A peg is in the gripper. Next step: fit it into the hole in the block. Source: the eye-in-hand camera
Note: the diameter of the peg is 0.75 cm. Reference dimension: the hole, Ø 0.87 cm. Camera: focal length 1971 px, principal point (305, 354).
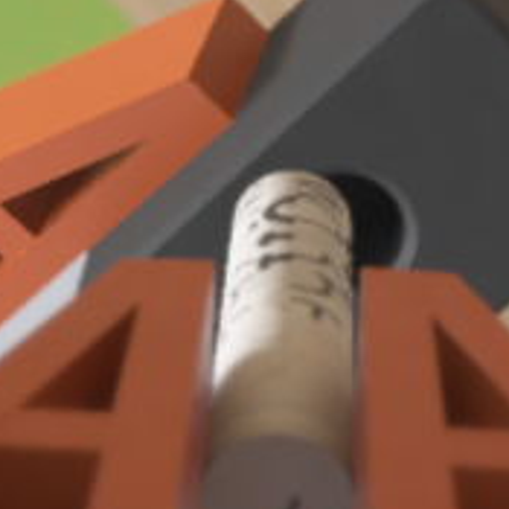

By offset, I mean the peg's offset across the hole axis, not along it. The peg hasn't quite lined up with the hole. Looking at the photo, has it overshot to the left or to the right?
It has overshot to the left.
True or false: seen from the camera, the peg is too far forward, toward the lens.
True
